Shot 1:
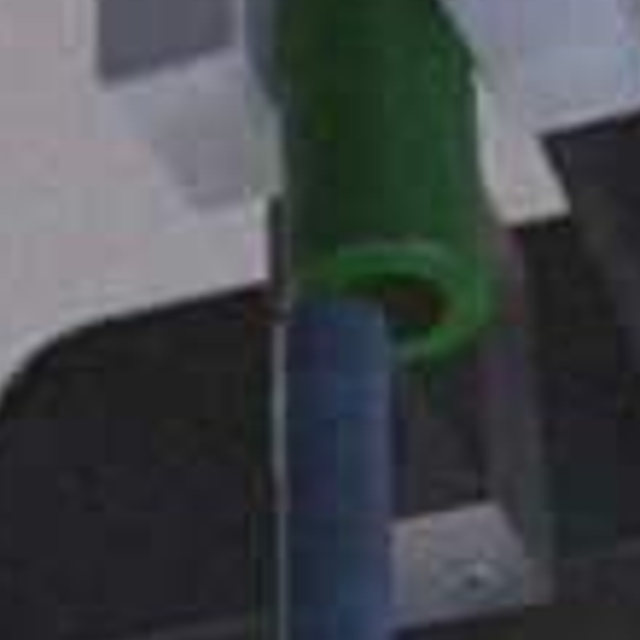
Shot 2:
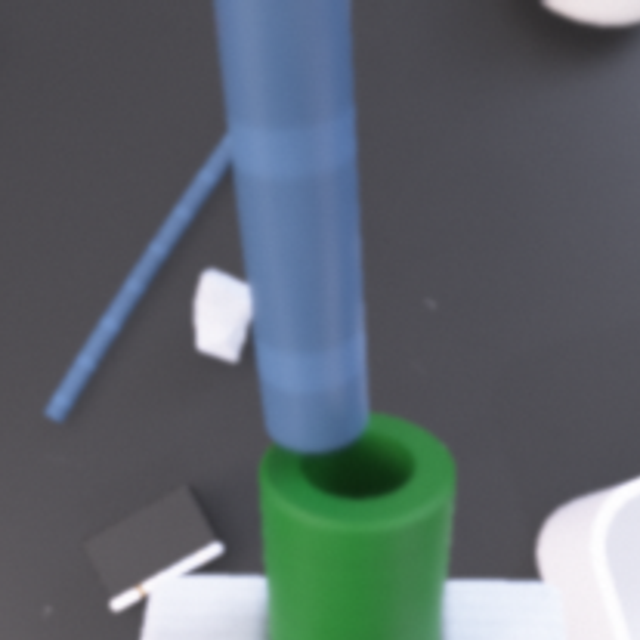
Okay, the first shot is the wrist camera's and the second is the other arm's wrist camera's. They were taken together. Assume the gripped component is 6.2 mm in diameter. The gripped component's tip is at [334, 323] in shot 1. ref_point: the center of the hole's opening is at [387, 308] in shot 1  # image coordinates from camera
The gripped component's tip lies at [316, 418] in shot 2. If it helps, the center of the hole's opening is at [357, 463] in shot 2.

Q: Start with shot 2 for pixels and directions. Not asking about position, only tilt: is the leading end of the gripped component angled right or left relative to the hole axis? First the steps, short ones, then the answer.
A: Leading end at [316, 418]
20 mm back along its center line: [291, 118]
If it were straight, that would be at [316, 105]
The difference has a component of 24.3 px left
At about 19.93 px/mm, that's 24.3 / 19.93 = 1.2 mm
Its rear end leans asin(1.2 / 20) = 3° that way, so its leading end points right
Answer: Right
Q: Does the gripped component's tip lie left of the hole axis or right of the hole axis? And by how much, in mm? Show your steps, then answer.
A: Leading end at [316, 418], hole at [357, 463]
Gap along the axis ≈ 1.8 mm
Pushed straight in, it lands at [317, 442]
Its miss has a component of 40.7 px left
Scale that way ≈ 16.38 px/mm
Offset = 40.7 / 16.38 = 2.5 mm
Answer: 2.5 mm left
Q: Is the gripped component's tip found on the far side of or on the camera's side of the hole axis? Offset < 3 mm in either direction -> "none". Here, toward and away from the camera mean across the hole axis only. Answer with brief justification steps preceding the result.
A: Shot 2: leading end at [316, 418], hole at [357, 463]
Shot 1: leading end at [334, 323], hole at [387, 308]
Let g be the gap along the axis, d the offset away from shot 2's camera, and s the offset to the right in shot 2
s ≈ -2.5 mm
In shot 2 it looks 2.8 mm out along the axis: 0.8 g + 0.6 d + 0.01 s = 2.8
In shot 1 it looks 0.7 mm out along the axis: 0.8 g - 0.56 d - 0.19 s = 0.7
Solving: g = 1.9 mm, d = 2.2 mm
Answer: none
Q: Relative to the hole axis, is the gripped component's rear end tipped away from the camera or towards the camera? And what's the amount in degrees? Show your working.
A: If it were straight, the gripped component would be seen about 55° from end-on
It's seen about 51° from end-on
Its rear end leans 55 - 51 = 4° towards the camera, so its leading end points away from the camera
Answer: 4 degrees towards
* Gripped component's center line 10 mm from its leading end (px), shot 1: [335, 478]
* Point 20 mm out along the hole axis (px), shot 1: [401, 602]
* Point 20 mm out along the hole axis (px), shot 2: [365, 153]
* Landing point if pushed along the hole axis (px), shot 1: [333, 298]
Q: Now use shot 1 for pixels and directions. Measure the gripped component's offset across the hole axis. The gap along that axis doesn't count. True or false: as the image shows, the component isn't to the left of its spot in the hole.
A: False
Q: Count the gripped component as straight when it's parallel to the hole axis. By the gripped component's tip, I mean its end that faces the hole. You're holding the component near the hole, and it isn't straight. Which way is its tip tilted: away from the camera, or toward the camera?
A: toward
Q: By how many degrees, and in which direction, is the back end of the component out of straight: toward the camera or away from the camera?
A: 6°, away from the camera
